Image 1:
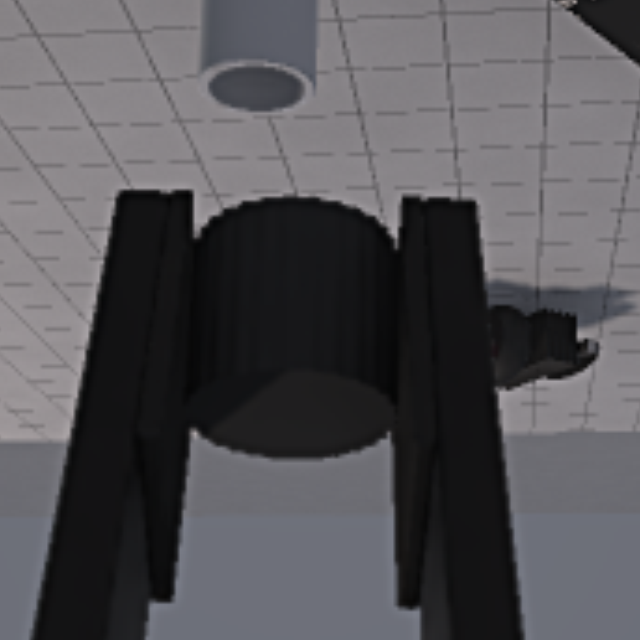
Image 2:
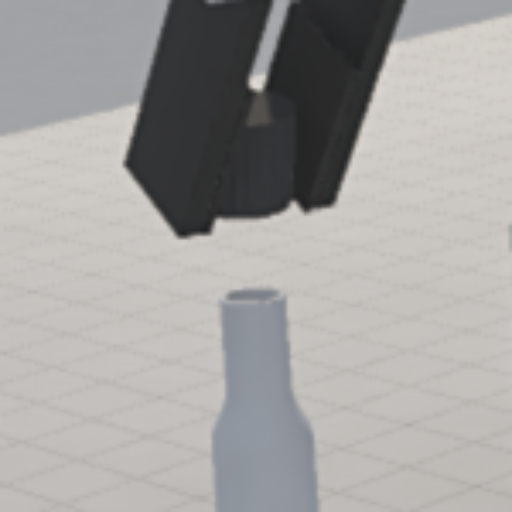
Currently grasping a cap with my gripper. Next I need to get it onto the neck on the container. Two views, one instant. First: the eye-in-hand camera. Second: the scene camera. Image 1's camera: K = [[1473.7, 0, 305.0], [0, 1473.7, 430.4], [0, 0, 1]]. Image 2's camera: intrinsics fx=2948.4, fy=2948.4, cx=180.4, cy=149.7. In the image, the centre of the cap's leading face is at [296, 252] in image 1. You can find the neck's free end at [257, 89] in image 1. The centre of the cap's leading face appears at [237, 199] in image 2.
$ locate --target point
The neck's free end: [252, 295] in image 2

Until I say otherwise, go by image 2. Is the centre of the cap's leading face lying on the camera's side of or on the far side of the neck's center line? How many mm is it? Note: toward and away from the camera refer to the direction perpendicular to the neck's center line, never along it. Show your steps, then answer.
Image 2: leading end at [237, 199], neck at [252, 295]
Image 1: leading end at [296, 252], neck at [257, 89]
Let g be the gap along the axis, d the offset away from image 2's camera, and s the offset to the right in image 2
s ≈ -1.3 mm
In image 2 it looks 14.5 mm out along the axis: 0.96 g + 0.26 d = 14.5
In image 1 it looks 3.6 mm across the axis (right is positive): -0.5 d - 0.86 s = 3.6
Solving: g = 16.4 mm, d = -5.0 mm
Final answer: Camera's side, 5.0 mm

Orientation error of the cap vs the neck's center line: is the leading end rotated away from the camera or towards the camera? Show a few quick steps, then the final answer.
If it were straight, the cap would be seen about 77° from end-on
It's seen about 68° from end-on
Its tail end leans 77 - 68 = 9° towards the camera, so its leading end points away from the camera
Final answer: Away
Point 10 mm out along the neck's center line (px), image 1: [253, 196]
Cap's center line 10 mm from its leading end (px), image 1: [292, 360]
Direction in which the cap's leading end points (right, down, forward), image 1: [0.02, -0.91, 0.42]
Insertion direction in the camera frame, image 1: [0.02, -0.97, 0.25]
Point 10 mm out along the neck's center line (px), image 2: [247, 232]
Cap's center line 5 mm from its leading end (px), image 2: [238, 168]
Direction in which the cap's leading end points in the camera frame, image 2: [-0.03, 0.93, 0.35]
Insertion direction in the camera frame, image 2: [0.07, 0.97, 0.21]
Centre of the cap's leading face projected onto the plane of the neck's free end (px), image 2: [244, 304]
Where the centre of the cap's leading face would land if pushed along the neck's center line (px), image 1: [300, 70]
